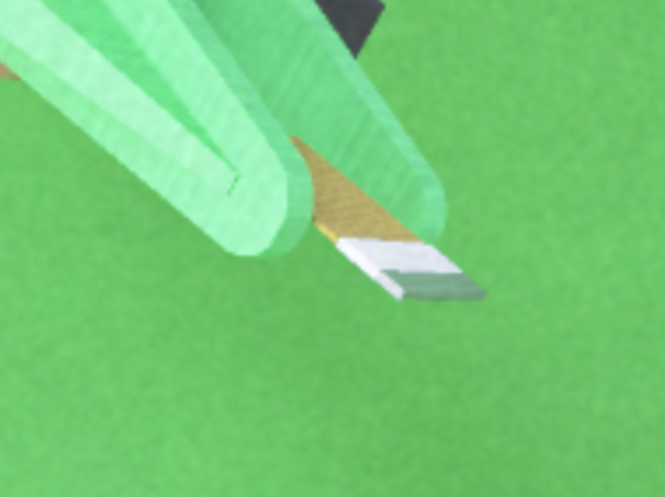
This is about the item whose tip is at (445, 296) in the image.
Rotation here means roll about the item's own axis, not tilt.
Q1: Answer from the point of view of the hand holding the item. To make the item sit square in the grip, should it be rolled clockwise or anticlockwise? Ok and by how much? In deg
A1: Clockwise, 4°

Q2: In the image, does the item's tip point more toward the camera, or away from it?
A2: Toward
